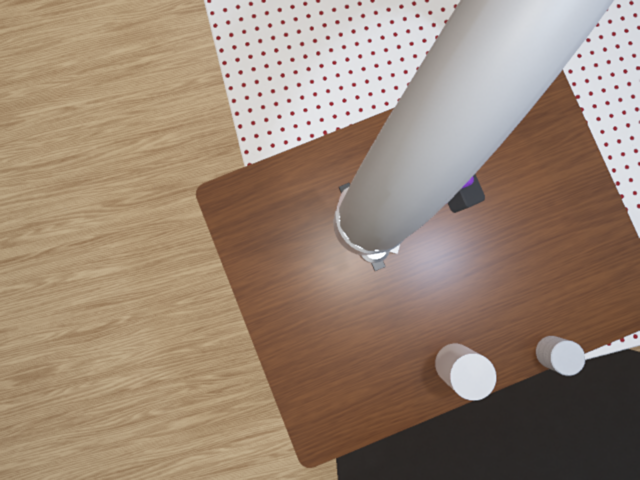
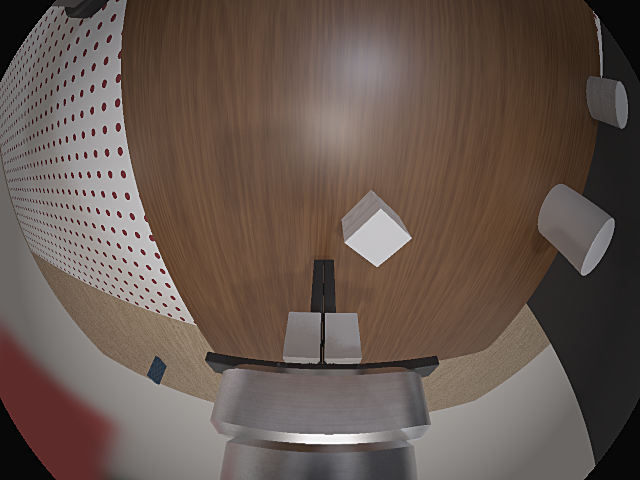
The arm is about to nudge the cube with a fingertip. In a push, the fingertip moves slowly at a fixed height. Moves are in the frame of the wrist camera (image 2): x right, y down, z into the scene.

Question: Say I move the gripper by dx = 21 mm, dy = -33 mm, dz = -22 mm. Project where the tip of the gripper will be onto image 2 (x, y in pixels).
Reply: (358, 220)

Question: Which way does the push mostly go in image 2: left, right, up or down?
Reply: up

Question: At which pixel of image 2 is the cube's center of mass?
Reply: (374, 227)

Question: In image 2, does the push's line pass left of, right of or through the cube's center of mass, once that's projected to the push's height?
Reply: Left of it

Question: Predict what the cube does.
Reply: It slides, and turns clockwise by about 40° (seen from above).

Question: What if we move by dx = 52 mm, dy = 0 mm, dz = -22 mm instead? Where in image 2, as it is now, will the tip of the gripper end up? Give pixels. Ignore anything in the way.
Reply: (402, 270)
